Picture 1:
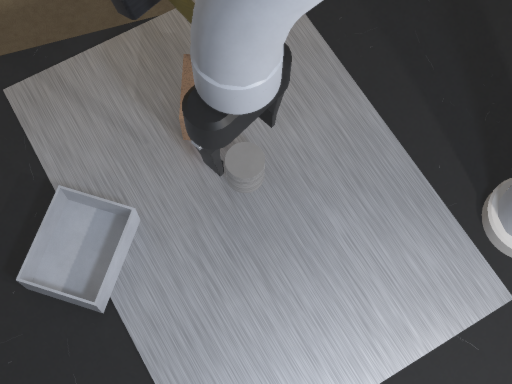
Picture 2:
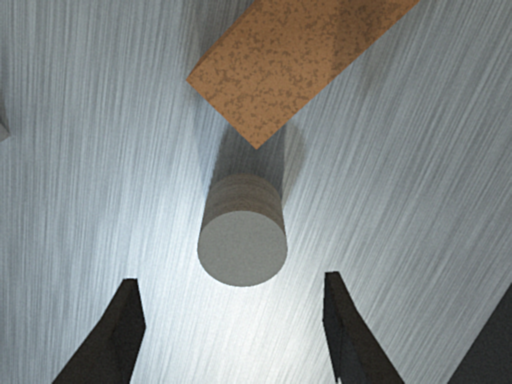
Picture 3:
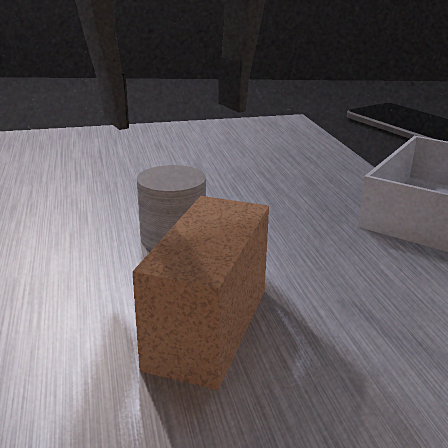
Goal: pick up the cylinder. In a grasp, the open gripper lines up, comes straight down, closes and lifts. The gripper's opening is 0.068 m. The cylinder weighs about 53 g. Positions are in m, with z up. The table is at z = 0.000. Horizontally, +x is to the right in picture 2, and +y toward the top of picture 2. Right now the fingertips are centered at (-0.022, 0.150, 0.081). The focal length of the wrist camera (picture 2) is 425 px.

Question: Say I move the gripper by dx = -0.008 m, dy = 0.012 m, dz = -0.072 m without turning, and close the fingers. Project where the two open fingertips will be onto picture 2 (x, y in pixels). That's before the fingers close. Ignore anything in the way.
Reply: (155, 191) and (287, 187)

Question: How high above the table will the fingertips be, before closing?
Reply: 0.010 m

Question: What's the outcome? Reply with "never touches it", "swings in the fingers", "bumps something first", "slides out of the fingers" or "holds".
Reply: holds

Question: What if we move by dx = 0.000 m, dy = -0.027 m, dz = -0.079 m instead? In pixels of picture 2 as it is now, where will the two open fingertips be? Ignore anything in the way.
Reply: (179, 247) and (298, 243)

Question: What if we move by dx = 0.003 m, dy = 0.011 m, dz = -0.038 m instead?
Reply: (164, 227) and (317, 222)

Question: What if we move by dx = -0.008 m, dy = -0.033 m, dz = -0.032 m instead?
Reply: (149, 312) and (291, 307)

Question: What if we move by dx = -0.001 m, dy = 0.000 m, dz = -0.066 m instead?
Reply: (168, 216) and (300, 212)

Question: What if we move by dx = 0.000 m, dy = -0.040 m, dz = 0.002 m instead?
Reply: (152, 382) and (317, 376)

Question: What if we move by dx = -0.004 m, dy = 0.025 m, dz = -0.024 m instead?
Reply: (138, 213) and (307, 207)

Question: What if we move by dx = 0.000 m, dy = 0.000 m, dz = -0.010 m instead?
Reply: (148, 286) and (319, 280)

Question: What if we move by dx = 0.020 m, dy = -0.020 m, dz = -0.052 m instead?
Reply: (209, 265) and (343, 261)
